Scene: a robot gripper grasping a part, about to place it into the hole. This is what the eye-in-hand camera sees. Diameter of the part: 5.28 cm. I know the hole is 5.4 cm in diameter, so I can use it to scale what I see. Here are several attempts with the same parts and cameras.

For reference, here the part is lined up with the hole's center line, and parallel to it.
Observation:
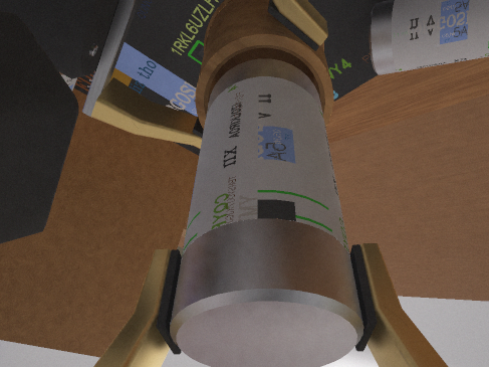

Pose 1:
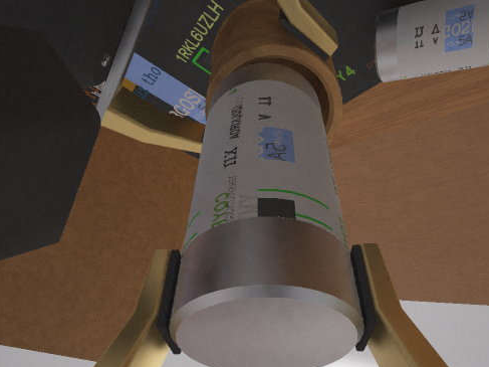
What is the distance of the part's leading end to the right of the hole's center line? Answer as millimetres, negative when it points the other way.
-4.3
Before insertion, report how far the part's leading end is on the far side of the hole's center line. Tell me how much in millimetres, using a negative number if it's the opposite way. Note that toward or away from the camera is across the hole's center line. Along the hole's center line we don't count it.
-1.3
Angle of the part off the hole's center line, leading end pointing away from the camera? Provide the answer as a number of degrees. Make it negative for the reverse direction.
0.7

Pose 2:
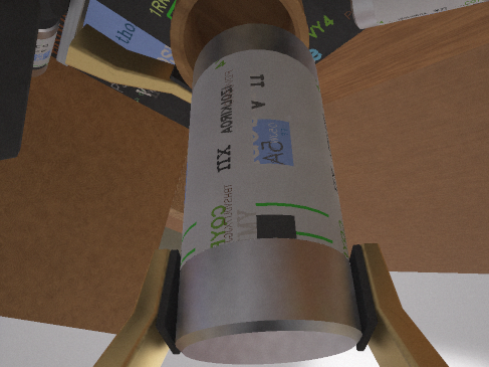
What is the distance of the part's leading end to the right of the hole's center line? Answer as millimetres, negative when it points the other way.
6.4
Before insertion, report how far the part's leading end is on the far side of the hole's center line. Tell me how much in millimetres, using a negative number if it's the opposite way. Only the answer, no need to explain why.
-0.3
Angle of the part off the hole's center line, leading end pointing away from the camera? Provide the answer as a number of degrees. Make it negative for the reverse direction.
-8.1
